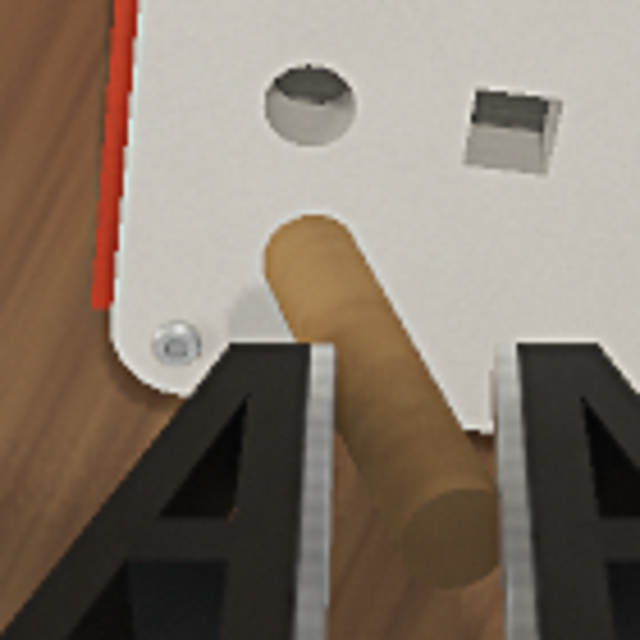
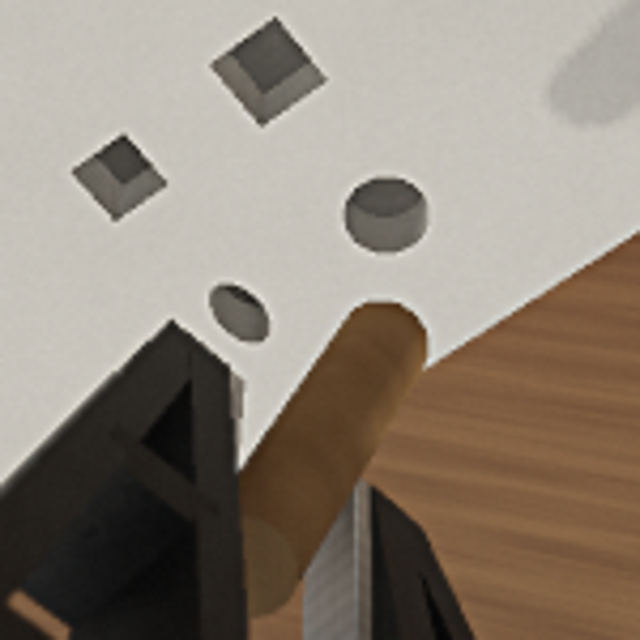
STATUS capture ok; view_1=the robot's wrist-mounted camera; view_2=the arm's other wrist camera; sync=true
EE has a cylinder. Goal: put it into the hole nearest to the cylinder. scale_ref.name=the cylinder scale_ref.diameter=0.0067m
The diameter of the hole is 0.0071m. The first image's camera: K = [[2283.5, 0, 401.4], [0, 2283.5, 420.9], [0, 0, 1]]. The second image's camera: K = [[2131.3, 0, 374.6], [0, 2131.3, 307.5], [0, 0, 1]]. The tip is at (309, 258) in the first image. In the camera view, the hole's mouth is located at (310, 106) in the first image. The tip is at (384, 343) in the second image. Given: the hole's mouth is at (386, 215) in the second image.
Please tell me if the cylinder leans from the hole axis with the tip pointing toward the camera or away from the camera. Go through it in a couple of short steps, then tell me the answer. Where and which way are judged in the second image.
Tip at (384, 343)
30 mm back along its center line: (269, 524)
If it were straight, that would be at (392, 588)
The difference has a component of 56.6 px toward the camera
At about 13.63 px/mm, that's 56.6 / 13.63 = 4.2 mm
Its tail end leans asin(4.2 / 30) = 8° that way, so its tip points away from the camera
=> Away

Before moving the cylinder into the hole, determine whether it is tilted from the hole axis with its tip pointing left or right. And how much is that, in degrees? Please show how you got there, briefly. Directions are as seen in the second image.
Tip at (384, 343)
30 mm back along its center line: (269, 524)
If it were straight, that would be at (392, 588)
The difference has a component of 120.5 px left
At about 16.58 px/mm, that's 120.5 / 16.58 = 7.3 mm
Its tail end leans asin(7.3 / 30) = 14° that way, so its tip points right
=> Right, 14°

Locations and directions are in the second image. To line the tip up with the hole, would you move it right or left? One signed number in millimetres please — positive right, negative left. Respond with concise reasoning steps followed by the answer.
Tip at (384, 343), hole at (386, 215)
Gap along the axis ≈ 21.9 mm
Pushed straight in, it lands at (380, 210)
Its miss has a component of 5.9 px left
Scale that way ≈ 12.21 px/mm
Offset = 5.9 / 12.21 = 0.5 mm
=> 0.5
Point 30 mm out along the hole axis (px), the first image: (295, 324)
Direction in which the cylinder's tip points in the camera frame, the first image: [-0.27, -0.50, 0.82]
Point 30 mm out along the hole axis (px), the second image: (393, 406)
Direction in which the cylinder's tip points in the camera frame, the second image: [0.24, -0.35, 0.91]
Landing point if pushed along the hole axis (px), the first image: (318, 106)
